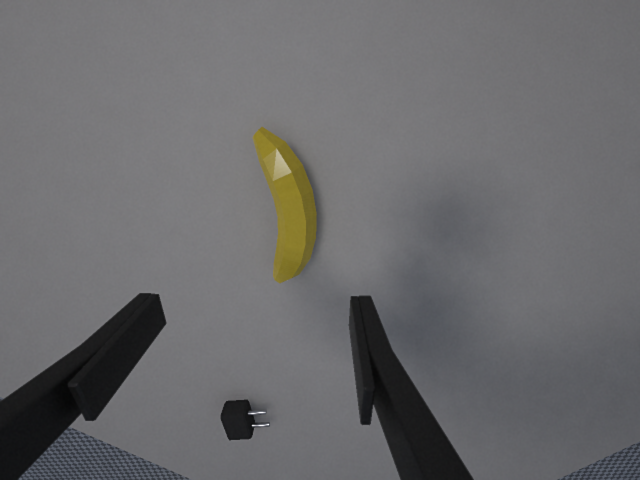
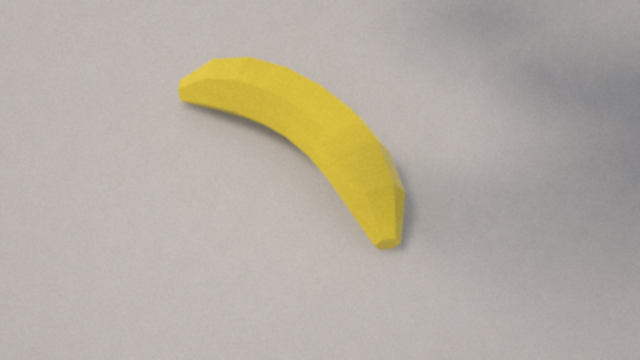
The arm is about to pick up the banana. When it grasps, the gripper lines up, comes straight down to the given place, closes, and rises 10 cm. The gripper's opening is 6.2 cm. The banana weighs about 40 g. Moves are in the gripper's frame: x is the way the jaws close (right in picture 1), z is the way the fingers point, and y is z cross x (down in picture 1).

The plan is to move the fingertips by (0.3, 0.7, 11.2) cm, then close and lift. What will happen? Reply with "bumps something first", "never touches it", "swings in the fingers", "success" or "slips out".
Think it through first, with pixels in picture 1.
Open fingertips: (251, 216) and (339, 216)
Their height above the table: 0.9 cm
Way in: clear.
The fingers overlap it by 1.5 cm from their tips.
Width at the pads: 2.7 cm
Once gripped, the pads press on it about 5° from head-on.
Weight: about 40 g
Center of mass: (290, 215), 0.5 cm horizontally from the middle of where it's gripped
The pads can hold that.
Answer: success
